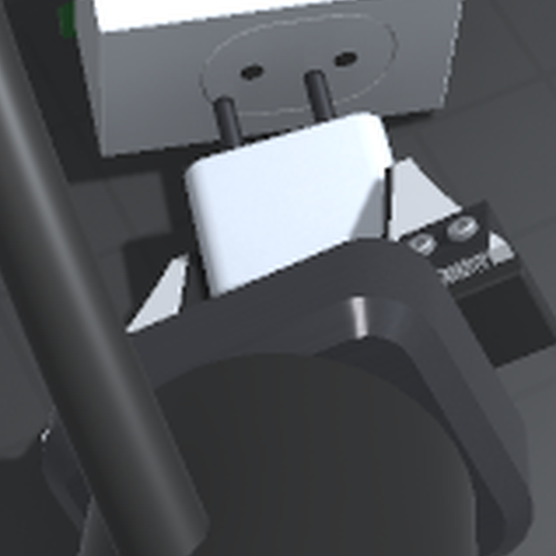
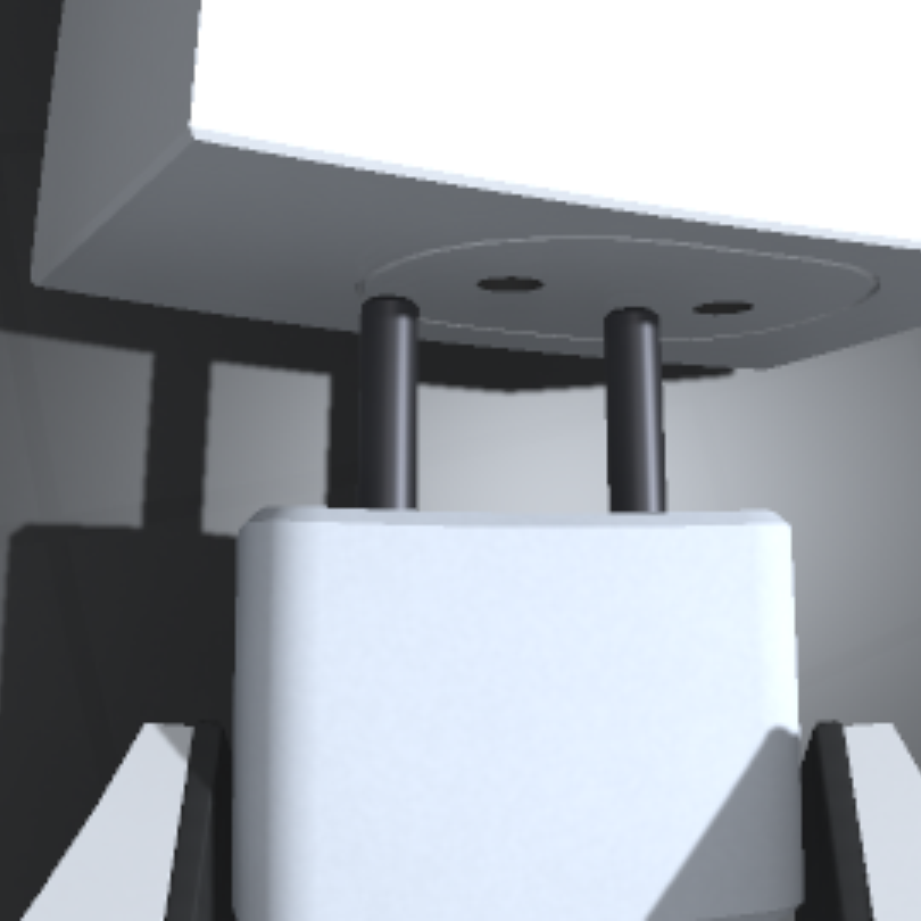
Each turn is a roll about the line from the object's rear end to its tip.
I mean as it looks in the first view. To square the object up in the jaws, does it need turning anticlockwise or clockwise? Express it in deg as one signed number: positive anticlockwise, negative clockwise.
14

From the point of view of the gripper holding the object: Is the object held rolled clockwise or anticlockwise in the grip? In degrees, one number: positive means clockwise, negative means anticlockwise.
14
